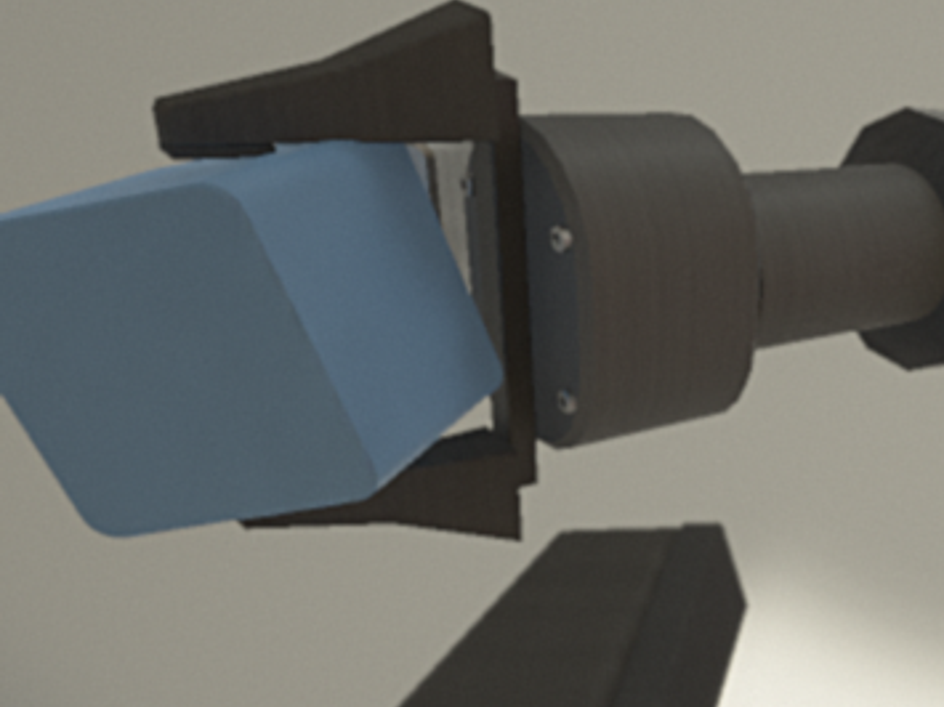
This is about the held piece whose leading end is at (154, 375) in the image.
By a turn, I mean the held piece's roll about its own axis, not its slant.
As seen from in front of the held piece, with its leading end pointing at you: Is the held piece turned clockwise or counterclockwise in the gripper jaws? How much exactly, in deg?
counterclockwise, 19°
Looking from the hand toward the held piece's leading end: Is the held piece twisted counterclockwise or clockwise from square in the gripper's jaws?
clockwise
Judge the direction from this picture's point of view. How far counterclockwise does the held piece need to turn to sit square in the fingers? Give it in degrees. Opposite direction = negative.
-19
